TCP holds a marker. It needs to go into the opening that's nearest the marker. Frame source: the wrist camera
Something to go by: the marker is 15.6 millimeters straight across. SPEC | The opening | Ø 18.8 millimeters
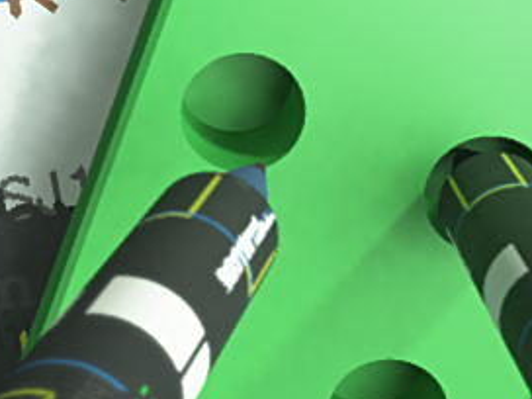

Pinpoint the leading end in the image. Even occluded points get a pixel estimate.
(259, 167)
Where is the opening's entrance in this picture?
(242, 113)
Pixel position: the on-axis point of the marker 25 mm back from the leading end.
(214, 232)
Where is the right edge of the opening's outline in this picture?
(305, 100)
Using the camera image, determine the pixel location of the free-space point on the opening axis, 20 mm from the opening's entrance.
(250, 152)
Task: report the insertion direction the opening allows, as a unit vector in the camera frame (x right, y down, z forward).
[0.11, -0.31, 0.94]
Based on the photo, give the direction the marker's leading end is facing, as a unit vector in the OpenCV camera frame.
[0.38, -0.31, 0.87]
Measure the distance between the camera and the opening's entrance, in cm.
23.7 cm
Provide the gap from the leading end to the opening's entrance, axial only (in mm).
27.1 mm
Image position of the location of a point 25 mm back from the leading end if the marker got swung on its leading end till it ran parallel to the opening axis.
(273, 232)
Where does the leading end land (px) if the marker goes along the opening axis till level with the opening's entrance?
(248, 112)
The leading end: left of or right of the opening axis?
Right
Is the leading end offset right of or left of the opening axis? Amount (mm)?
Right, 0.8 mm
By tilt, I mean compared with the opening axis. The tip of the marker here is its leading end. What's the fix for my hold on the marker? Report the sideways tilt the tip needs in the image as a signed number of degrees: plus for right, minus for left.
-16°
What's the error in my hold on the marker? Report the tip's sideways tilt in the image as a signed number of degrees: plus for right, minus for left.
16°
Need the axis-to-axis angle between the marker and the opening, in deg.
16 degrees
